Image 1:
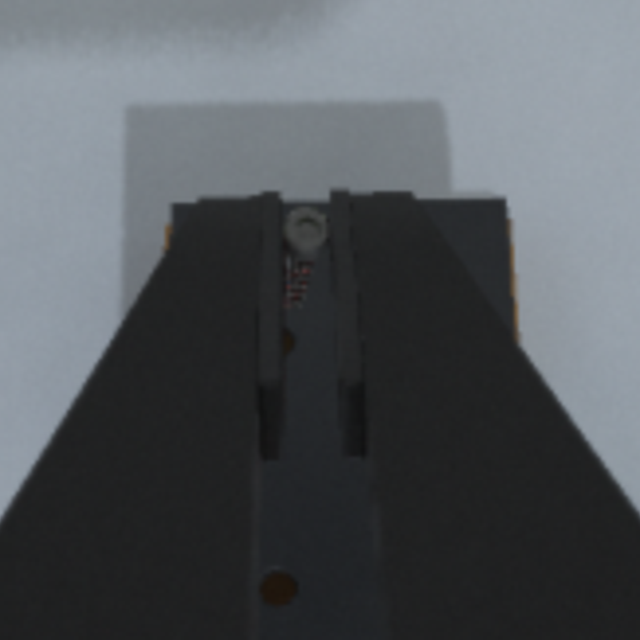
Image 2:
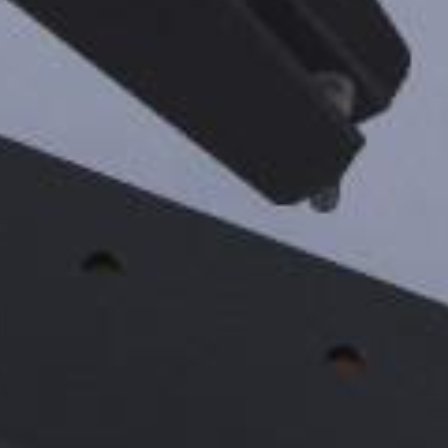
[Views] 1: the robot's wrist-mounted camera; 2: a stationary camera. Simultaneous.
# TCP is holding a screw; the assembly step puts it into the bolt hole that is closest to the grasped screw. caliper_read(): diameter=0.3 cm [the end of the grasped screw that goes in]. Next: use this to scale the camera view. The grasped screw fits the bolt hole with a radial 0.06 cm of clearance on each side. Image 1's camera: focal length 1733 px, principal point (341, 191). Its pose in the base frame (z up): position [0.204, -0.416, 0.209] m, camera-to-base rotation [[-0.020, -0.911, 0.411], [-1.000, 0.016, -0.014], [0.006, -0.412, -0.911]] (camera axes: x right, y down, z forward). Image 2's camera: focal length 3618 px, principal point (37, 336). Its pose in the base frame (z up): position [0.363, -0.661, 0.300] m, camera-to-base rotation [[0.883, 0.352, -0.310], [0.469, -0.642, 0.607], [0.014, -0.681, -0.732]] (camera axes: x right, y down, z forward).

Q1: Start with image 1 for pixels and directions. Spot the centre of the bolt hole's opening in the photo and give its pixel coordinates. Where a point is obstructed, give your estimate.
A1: (276, 340)

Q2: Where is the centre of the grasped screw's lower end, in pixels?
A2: (289, 296)

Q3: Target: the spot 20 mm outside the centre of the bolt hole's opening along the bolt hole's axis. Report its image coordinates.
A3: (271, 279)

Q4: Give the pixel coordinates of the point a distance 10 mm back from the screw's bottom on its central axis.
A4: (299, 260)

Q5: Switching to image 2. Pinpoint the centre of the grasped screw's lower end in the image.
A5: (324, 202)

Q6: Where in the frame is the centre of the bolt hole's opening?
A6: (345, 358)

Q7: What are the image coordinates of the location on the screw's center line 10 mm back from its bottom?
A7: (327, 140)

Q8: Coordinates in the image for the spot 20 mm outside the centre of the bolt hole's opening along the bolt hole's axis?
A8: (359, 227)

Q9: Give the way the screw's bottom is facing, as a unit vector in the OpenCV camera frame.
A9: [0.03, 0.60, 0.80]

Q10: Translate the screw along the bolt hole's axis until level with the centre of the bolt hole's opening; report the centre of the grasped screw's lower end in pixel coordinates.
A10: (308, 358)

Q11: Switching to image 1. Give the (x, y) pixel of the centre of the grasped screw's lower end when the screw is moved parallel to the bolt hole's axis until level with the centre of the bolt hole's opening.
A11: (293, 367)

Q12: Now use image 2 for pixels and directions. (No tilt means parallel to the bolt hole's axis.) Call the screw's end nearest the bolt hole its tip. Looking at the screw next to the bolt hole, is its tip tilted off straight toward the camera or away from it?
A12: Its tip is tilted off away from the camera.

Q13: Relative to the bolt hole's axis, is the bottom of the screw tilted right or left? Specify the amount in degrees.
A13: 2° right

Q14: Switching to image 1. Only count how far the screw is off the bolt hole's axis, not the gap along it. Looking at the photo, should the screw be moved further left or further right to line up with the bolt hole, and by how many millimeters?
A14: Further left, 2 mm

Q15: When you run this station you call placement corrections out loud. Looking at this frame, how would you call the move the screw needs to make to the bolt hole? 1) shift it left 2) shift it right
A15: 1
